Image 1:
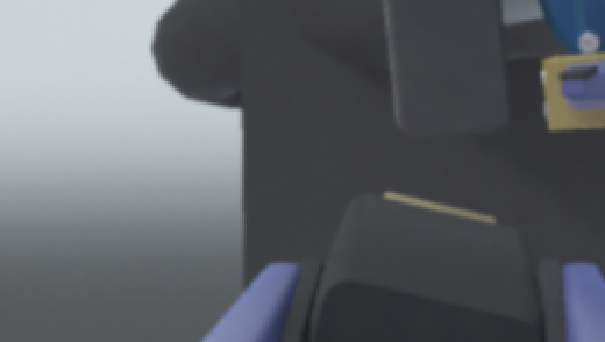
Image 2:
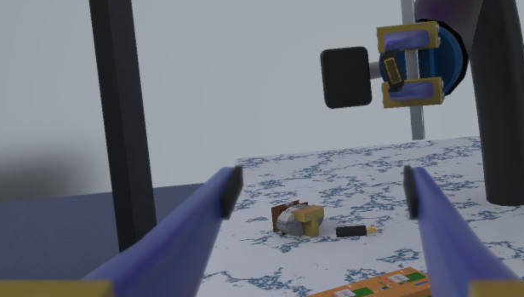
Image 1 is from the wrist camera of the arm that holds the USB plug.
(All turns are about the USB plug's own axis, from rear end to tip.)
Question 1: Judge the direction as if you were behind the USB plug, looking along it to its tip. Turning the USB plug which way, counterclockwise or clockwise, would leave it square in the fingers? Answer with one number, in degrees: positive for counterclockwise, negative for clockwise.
14
